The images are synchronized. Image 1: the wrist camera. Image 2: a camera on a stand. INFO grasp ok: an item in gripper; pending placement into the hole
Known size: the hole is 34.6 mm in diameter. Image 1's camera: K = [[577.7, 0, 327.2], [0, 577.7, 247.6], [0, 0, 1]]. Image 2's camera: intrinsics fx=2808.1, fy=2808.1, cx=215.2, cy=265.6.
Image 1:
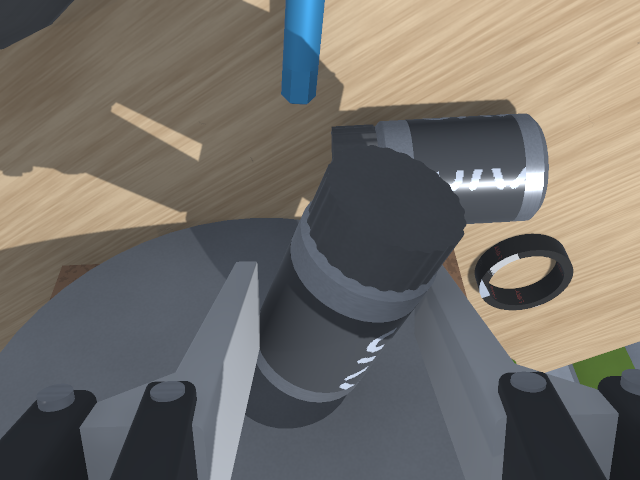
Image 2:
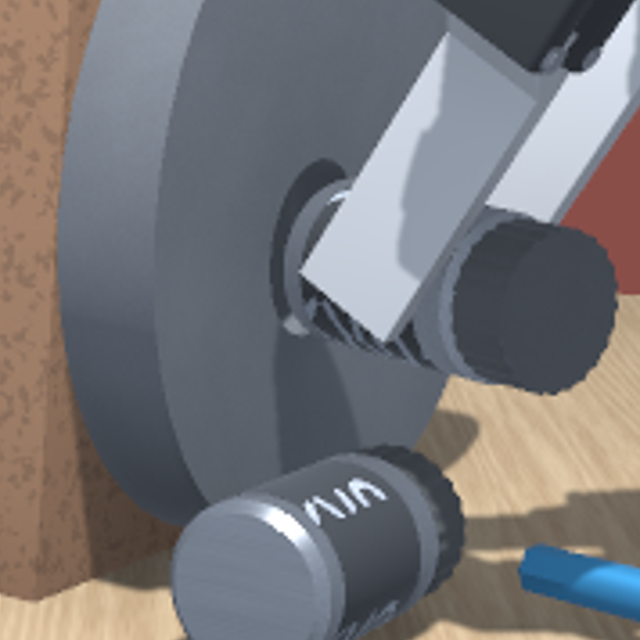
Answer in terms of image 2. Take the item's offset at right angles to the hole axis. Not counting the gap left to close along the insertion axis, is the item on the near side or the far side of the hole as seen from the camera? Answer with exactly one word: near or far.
near
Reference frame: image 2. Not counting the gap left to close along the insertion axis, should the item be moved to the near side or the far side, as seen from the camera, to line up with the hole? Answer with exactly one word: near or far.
far
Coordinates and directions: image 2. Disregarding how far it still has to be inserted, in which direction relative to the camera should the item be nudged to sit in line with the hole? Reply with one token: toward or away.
away
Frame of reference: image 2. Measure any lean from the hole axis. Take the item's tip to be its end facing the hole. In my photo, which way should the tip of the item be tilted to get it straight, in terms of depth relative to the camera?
Toward the camera
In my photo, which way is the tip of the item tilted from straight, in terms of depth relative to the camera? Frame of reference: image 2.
Away from the camera
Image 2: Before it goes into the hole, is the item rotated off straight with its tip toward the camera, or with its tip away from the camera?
It's rotated with its tip away from the camera.
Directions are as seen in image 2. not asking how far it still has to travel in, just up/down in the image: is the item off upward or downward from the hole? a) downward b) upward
a
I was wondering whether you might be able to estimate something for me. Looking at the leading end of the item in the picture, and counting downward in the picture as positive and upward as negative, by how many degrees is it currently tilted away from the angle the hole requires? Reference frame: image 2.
-2.8°
